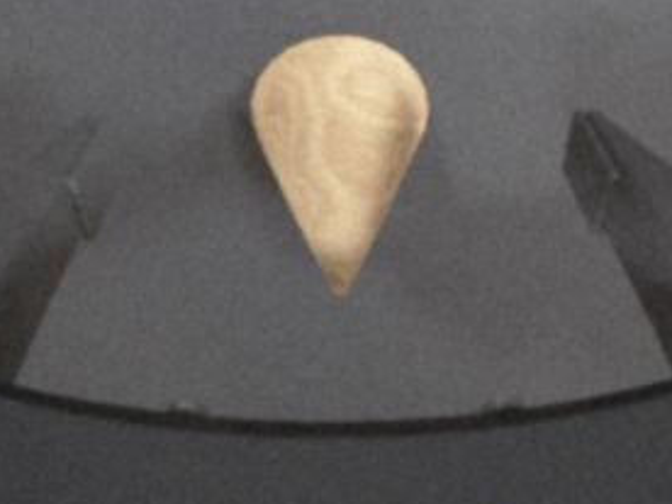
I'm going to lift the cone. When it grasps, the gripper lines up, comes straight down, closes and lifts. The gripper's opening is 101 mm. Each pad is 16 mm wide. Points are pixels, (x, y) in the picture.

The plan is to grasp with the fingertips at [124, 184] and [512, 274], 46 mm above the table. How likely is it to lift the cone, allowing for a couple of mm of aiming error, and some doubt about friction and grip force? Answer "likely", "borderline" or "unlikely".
likely
